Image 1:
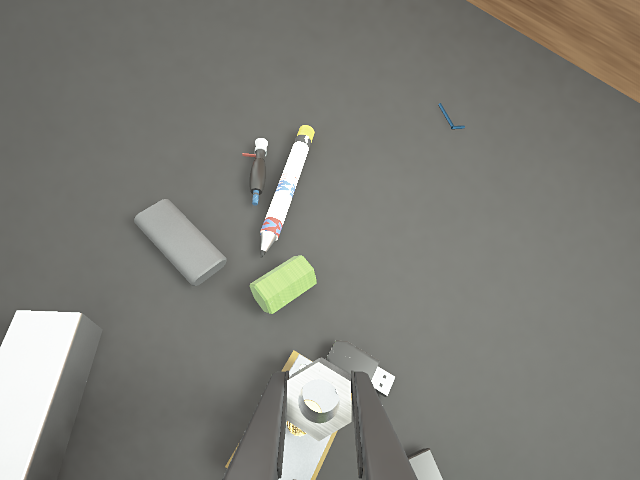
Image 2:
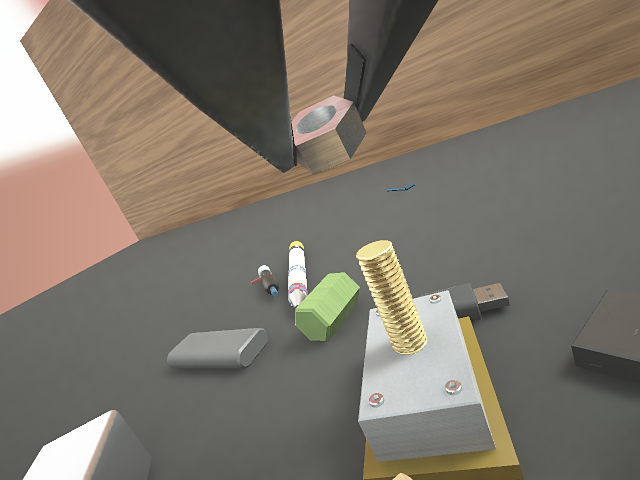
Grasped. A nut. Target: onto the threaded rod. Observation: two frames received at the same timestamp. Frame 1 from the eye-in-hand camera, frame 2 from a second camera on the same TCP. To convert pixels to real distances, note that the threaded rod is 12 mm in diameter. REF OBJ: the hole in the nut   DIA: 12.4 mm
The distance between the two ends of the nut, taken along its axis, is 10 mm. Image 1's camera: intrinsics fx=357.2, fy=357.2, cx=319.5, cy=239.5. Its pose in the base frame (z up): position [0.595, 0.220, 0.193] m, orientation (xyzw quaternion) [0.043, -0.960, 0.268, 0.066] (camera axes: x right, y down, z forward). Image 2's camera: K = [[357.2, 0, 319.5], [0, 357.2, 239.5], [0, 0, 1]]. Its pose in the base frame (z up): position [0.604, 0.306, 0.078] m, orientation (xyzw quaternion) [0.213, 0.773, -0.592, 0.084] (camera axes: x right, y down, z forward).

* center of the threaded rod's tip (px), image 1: (308, 415)
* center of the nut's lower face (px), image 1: (321, 392)
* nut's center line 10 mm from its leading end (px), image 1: (318, 400)
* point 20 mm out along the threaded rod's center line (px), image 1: (314, 410)
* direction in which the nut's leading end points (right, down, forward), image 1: [0.08, 0.17, 0.98]
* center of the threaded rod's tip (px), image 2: (373, 248)
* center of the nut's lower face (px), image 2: (331, 149)
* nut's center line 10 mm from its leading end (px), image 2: (316, 119)
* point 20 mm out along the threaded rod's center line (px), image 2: (350, 188)
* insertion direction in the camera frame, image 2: [0.38, 0.88, 0.29]
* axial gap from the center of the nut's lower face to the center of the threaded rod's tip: 32 mm
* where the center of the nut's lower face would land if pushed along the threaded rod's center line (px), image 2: (369, 245)
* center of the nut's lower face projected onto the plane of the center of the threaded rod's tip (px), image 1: (309, 404)
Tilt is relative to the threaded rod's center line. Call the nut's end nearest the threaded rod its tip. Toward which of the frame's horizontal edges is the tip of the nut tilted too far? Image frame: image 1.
Toward the top edge
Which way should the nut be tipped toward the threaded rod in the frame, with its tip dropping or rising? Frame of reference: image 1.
dropping
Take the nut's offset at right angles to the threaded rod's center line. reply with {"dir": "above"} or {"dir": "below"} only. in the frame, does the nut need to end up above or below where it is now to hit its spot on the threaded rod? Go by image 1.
{"dir": "below"}
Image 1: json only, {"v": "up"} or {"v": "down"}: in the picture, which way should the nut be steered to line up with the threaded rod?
{"v": "down"}
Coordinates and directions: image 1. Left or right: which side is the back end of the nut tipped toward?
Left
